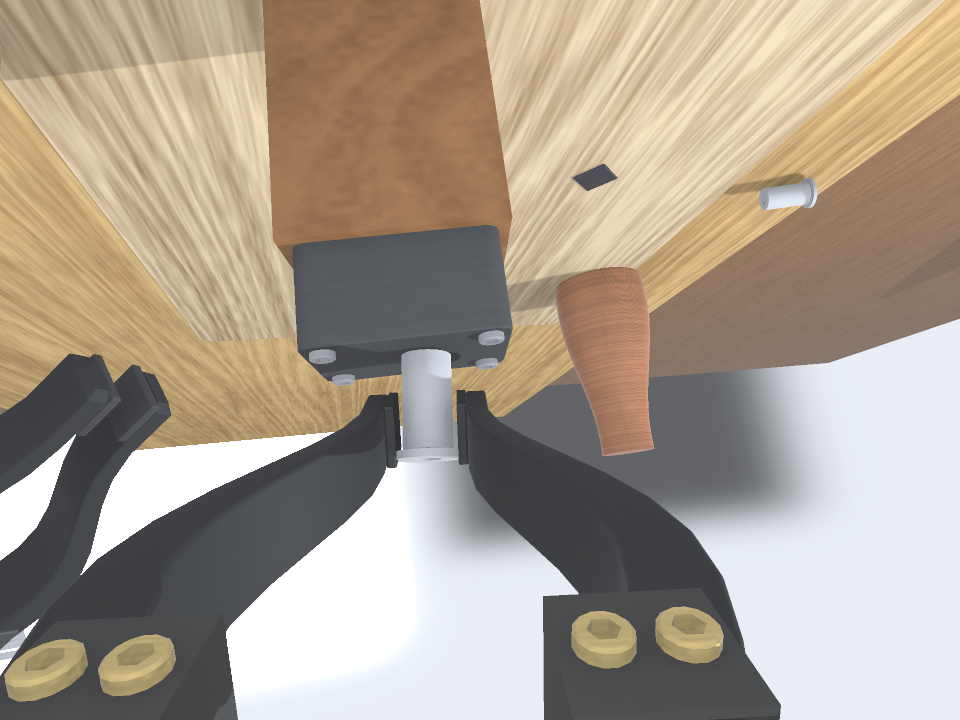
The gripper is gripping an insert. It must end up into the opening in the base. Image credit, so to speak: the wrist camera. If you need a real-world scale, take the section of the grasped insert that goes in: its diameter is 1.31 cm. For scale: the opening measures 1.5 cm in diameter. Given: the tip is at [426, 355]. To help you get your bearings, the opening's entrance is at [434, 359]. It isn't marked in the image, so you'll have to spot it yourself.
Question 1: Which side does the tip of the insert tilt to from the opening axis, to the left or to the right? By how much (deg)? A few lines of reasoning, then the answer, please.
Tip at [426, 355]
20 mm back along its center line: [428, 430]
If it were straight, that would be at [434, 429]
The difference has a component of 6.1 px to the left
At about 3.88 px/mm, that's 6.1 / 3.88 = 1.6 mm
Its back end leans asin(1.6 / 20) = 5° that way, so its tip points to the right
Final answer: right, 5°

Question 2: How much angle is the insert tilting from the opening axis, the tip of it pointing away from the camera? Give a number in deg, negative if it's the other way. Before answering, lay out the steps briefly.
If it were straight, the insert would be seen about 75° from end-on
It's seen about 75° from end-on
Its back end leans 75 - 75 = 0°
Final answer: 0

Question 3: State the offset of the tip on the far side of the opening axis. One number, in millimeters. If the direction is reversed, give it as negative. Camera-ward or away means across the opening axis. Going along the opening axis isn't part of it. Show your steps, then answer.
Tip at [426, 355], opening at [434, 359]
Gap along the axis ≈ 0.7 mm
Pushed straight in, it lands at [425, 353]
Its miss has a component of 6.8 px nearer to the camera
Scale that way ≈ 0.93 px/mm
Offset = 6.8 / 0.93 = 7.3 mm
Final answer: -7.3

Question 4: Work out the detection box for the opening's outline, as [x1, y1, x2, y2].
[407, 351, 460, 366]

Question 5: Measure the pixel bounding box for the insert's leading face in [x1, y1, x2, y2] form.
[401, 349, 450, 361]

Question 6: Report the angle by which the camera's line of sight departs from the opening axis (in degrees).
76°

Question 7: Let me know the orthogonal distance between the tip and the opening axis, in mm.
7.5 mm
